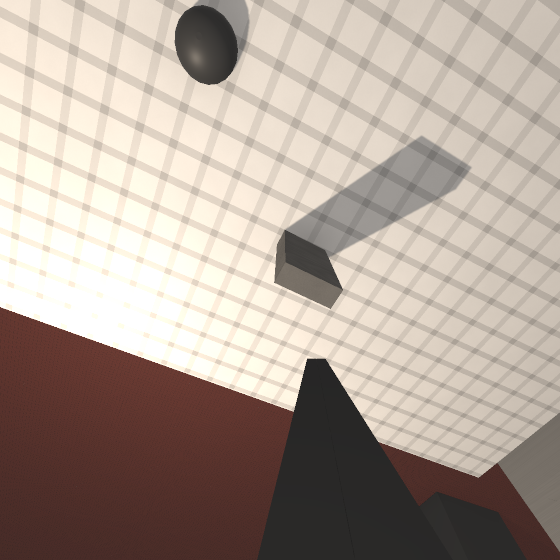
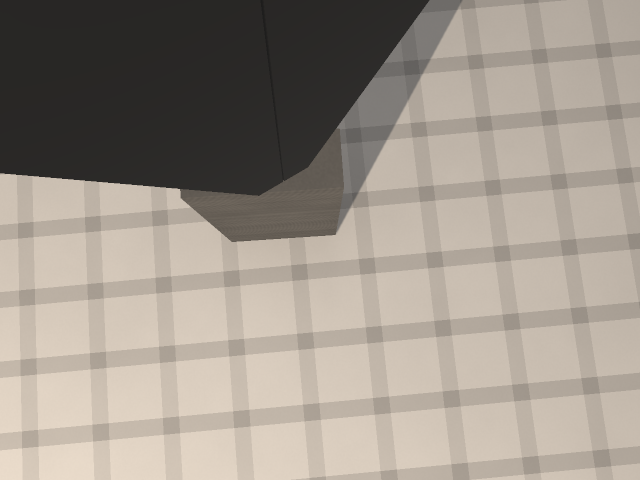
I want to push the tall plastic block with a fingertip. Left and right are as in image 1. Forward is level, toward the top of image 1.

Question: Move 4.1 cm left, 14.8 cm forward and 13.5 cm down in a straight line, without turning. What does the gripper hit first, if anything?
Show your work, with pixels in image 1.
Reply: Path of the gripper's tip: (315, 370) to (250, 83)
Height above the table: 15.7 cm to 2.1 cm
Nothing is in the way.
Answer: Nothing
